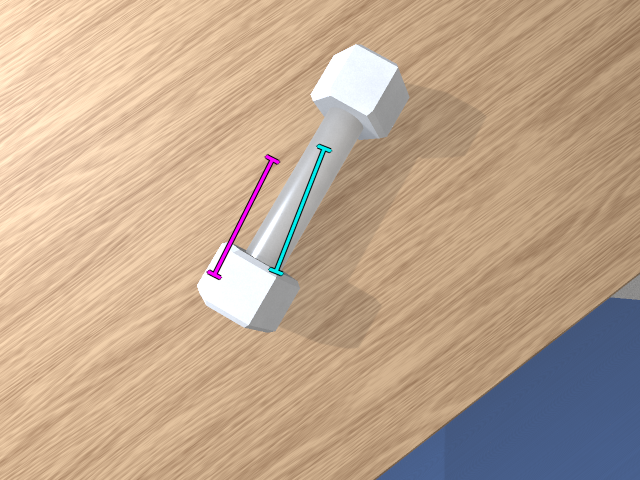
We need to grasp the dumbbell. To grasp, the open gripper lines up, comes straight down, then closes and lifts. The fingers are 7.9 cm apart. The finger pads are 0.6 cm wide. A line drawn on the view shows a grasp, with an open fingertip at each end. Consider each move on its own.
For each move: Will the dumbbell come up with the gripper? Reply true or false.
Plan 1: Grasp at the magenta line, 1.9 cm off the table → false
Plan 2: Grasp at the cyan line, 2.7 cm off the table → false
